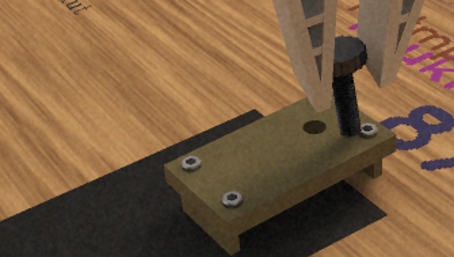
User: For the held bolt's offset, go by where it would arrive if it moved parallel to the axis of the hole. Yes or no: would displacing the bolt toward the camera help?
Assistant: No

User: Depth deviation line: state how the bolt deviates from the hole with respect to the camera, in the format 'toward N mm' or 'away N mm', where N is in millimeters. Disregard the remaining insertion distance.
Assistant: toward 6 mm

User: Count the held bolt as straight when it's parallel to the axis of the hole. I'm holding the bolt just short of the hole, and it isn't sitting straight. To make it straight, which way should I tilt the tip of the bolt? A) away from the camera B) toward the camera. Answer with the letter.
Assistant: A

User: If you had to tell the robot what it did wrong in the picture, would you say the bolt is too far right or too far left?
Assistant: I'd say it's too far right.

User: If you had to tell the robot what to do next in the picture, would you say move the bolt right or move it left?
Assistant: I'd say move it left.

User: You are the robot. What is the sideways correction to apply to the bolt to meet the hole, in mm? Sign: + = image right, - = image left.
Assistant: -10 mm

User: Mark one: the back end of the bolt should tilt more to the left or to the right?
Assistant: right
